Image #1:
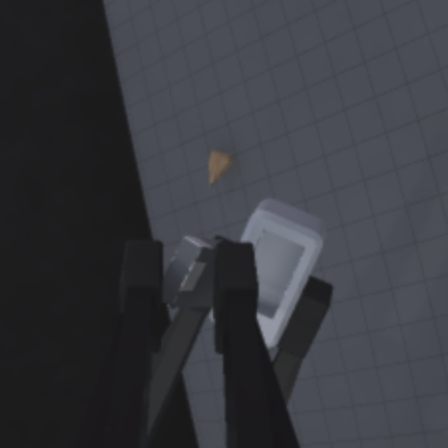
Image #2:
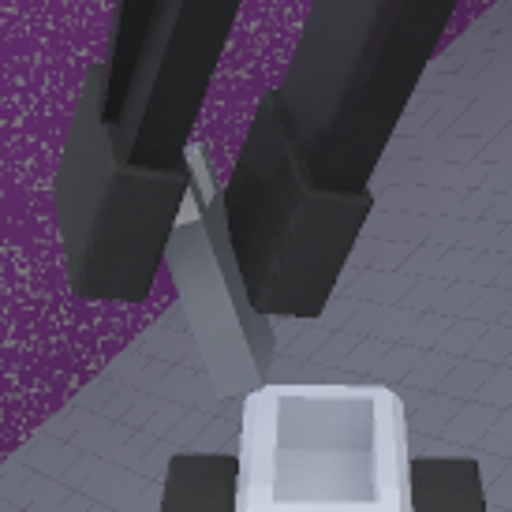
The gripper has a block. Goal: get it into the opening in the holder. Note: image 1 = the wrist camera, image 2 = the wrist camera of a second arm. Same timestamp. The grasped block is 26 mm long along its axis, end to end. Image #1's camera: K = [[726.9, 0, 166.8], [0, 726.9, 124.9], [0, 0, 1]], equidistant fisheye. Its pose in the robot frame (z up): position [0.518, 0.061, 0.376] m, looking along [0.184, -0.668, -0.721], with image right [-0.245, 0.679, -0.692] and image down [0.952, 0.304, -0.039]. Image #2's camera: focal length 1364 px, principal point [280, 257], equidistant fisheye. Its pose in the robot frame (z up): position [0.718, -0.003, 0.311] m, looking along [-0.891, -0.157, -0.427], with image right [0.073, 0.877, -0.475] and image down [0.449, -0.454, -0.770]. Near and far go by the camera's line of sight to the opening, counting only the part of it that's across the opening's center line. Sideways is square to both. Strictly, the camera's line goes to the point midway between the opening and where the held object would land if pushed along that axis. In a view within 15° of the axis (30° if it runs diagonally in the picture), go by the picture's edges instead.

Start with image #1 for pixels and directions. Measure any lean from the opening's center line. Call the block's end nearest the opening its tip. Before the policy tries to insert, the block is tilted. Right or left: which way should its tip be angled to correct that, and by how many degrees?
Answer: Left, 21 degrees
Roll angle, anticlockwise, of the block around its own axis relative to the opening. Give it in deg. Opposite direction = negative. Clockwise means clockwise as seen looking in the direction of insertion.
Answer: -2
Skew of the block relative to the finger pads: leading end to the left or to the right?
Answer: Right
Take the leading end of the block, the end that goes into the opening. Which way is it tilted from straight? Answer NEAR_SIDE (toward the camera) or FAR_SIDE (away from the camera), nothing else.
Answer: FAR_SIDE
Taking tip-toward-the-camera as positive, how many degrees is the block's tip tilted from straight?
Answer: -9 degrees
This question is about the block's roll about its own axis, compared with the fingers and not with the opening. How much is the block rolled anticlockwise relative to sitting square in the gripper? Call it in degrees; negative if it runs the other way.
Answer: -28
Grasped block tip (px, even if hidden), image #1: [228, 273]
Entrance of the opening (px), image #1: [268, 275]
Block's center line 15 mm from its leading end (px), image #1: [201, 272]
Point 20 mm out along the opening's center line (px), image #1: [255, 301]
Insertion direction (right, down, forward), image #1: [0.28, -0.11, 0.95]
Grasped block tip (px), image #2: [249, 371]
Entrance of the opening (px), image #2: [325, 447]
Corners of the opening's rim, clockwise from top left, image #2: [278, 396], [373, 398], [379, 503], [272, 501]
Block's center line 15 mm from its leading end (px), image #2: [205, 253]
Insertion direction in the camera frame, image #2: [0.00, 0.89, 0.45]
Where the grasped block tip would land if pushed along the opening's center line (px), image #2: [250, 446]
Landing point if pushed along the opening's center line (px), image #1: [236, 261]
